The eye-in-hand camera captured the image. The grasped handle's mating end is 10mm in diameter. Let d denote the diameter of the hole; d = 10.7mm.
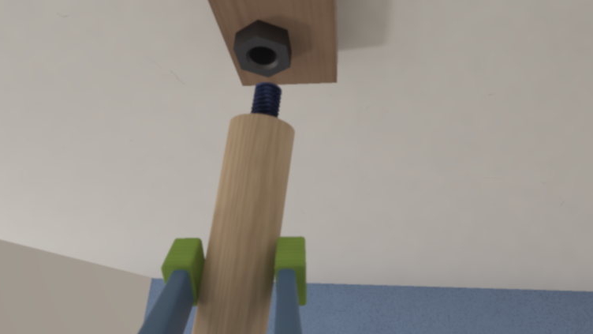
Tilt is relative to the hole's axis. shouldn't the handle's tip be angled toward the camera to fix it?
no

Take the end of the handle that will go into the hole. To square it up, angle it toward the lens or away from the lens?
Away from the lens

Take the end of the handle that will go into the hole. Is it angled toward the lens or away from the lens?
Toward the lens

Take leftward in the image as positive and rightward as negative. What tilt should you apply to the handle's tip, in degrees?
3°

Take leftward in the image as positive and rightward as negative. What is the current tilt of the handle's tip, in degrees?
-3°

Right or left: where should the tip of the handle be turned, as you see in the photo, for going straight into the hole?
left

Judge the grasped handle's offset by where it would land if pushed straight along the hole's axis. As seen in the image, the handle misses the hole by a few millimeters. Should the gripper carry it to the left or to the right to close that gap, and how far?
To the left, 3.5 mm

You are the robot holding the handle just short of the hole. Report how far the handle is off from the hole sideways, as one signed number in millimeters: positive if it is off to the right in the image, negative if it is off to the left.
+3.5 mm

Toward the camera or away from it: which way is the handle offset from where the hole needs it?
Toward

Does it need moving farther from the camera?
Yes.

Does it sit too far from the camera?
No.
